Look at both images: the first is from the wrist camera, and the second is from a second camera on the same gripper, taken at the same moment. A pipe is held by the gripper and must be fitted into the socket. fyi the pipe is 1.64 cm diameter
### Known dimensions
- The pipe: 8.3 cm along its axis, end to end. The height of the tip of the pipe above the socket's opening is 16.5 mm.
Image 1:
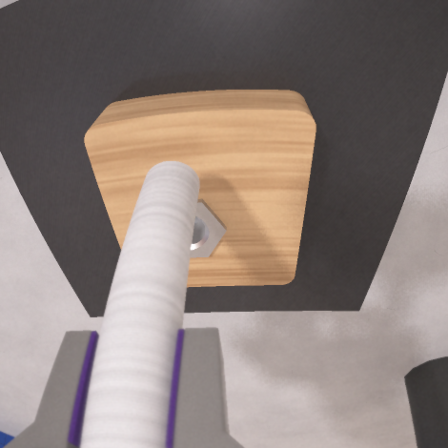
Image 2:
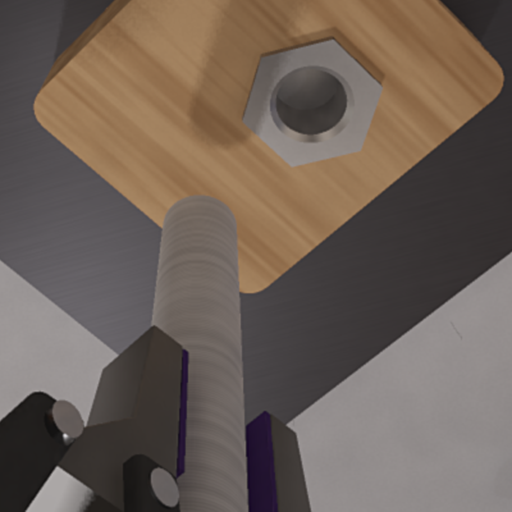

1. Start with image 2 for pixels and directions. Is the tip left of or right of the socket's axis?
left

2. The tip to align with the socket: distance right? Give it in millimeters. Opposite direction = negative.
27.4

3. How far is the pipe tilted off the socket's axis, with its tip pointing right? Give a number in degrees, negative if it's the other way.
0

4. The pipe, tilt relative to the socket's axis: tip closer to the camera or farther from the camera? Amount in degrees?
0°

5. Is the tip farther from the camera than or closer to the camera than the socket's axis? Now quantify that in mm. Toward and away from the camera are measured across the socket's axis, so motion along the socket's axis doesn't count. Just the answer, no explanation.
farther, 20.0 mm

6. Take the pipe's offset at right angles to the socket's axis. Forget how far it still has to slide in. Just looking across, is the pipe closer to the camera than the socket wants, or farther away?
farther away

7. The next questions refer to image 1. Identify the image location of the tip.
(172, 184)

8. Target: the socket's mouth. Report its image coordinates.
(184, 232)

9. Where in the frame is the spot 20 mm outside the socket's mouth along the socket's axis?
(179, 269)

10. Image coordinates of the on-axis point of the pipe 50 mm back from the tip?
(142, 325)

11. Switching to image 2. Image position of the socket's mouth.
(312, 105)

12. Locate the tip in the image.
(199, 227)

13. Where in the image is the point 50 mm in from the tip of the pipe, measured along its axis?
(193, 394)

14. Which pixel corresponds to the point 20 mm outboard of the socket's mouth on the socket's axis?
(321, 144)

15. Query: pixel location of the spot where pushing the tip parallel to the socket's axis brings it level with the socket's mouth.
(201, 189)

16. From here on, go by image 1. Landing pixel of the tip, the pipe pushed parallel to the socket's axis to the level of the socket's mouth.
(179, 157)

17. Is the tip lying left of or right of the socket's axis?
left

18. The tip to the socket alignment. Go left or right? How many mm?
right, 7.3 mm

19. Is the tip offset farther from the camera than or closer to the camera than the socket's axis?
closer

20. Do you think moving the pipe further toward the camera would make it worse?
Yes
